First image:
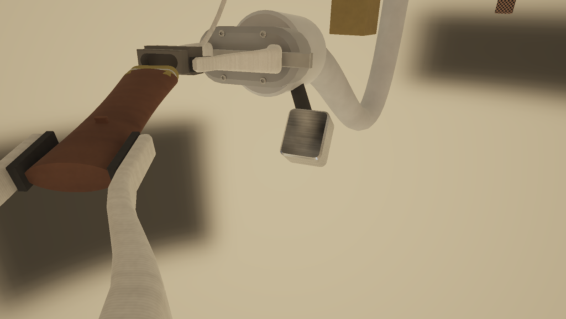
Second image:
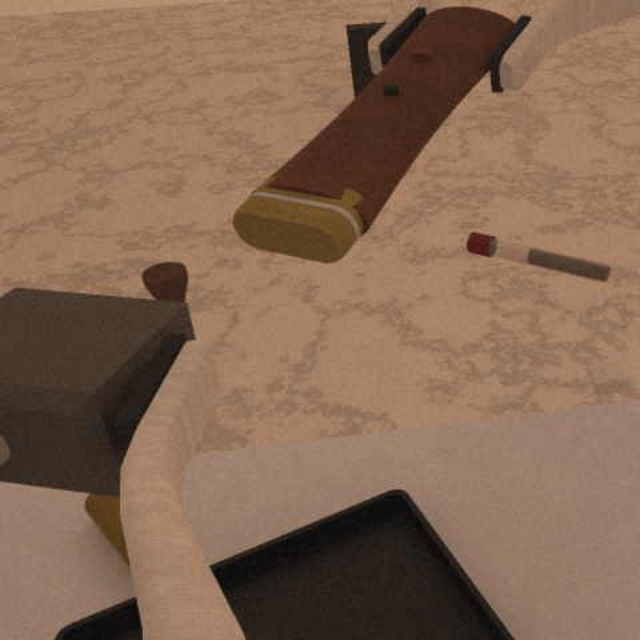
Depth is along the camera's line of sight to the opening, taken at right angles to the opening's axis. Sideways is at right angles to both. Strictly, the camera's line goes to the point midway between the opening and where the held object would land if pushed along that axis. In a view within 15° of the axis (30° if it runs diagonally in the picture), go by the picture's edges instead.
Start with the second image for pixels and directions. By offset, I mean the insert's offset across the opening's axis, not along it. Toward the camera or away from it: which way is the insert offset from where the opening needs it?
Toward
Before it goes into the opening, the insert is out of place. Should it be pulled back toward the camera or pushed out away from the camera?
Pushed out
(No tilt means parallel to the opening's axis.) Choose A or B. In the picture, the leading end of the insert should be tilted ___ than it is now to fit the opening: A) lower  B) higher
B
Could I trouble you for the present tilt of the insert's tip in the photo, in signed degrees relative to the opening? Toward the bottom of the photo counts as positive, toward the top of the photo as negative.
+2°
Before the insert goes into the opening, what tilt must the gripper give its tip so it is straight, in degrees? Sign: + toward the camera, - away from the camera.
+20°
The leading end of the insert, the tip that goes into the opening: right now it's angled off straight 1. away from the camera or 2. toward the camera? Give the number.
1
